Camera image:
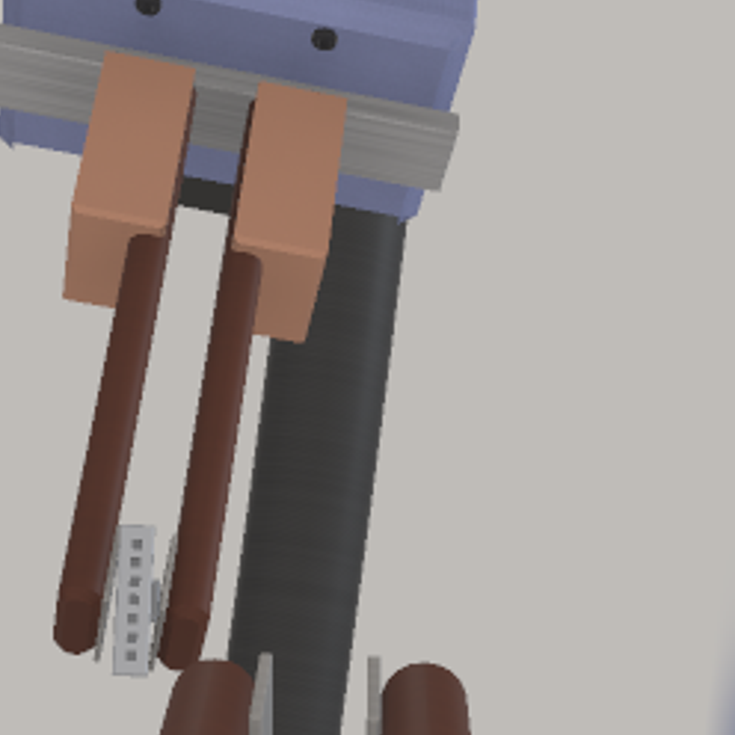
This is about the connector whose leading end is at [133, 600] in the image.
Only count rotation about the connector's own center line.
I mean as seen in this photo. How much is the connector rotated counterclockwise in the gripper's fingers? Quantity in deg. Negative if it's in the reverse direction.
+7

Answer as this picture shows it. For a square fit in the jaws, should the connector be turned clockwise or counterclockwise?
Clockwise
